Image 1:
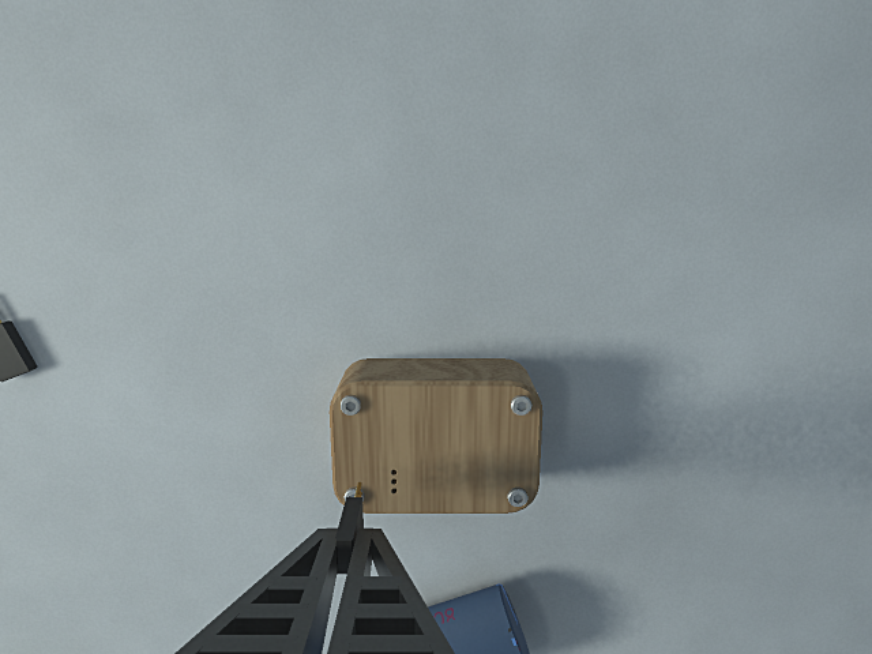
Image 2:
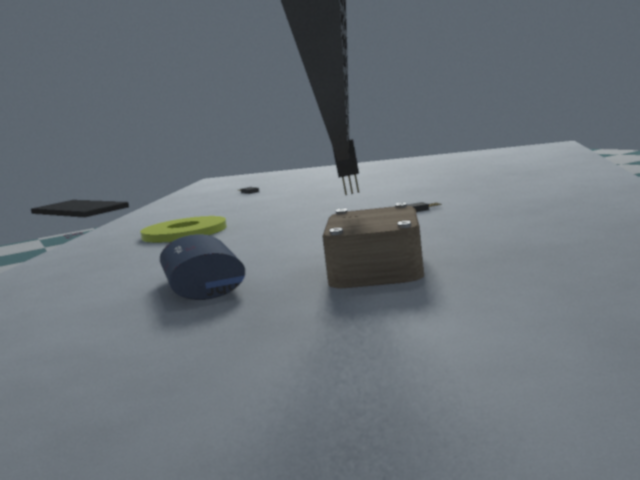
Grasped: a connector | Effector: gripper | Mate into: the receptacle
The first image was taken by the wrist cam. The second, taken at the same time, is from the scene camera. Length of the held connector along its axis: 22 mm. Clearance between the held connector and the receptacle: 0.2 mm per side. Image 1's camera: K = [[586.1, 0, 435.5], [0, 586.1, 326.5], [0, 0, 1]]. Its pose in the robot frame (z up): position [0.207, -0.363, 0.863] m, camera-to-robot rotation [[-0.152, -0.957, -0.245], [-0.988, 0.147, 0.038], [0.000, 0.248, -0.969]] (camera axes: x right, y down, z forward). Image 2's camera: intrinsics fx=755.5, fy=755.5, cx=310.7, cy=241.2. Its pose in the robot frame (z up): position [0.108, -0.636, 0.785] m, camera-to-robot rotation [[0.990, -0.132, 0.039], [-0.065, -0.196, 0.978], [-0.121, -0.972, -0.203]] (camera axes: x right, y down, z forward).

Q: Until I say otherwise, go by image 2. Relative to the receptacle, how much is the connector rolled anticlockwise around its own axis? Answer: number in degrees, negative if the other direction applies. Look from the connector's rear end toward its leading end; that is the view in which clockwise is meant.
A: 0.0

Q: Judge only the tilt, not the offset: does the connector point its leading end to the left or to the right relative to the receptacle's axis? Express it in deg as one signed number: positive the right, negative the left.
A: 4.2

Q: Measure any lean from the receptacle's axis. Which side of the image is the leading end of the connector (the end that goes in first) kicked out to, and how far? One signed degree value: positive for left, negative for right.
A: -4.2°

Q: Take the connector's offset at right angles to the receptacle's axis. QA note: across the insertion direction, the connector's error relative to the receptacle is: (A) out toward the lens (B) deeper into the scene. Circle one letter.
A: B

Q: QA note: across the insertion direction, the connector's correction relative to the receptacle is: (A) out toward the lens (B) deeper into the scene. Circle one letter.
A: A
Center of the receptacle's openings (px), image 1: (394, 481)
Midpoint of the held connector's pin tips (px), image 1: (360, 493)
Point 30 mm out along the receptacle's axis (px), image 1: (383, 558)
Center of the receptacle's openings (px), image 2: (350, 217)
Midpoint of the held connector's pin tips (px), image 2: (352, 194)
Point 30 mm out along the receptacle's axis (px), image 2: (341, 141)
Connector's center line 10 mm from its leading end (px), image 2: (347, 169)
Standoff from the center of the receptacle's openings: 7.9 mm
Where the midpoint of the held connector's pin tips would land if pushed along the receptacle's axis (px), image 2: (354, 213)
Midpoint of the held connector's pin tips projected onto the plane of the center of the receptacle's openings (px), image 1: (364, 476)

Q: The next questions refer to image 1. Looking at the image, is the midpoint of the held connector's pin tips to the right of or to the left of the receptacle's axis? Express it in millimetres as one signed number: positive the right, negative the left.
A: -7.5

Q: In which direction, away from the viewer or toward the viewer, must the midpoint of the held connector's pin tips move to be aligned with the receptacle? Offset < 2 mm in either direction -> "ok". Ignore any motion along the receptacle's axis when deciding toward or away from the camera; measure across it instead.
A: ok
